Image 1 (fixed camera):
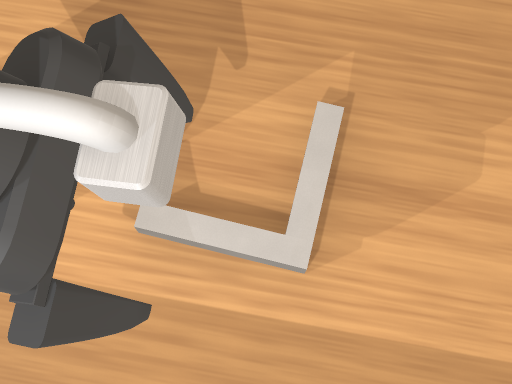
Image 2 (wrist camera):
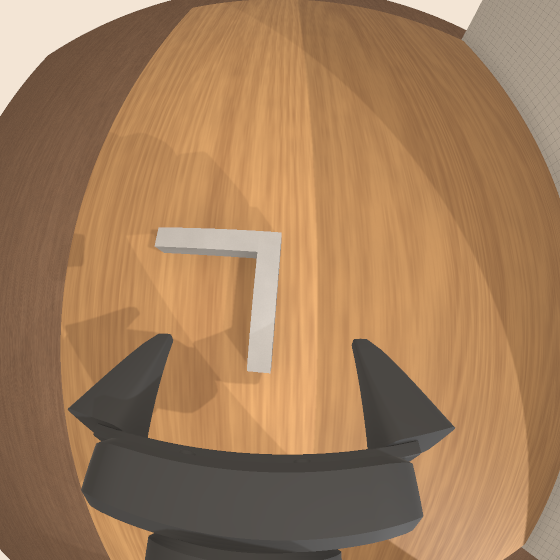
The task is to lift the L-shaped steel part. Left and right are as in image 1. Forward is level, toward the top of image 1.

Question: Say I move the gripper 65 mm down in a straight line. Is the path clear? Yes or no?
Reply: No
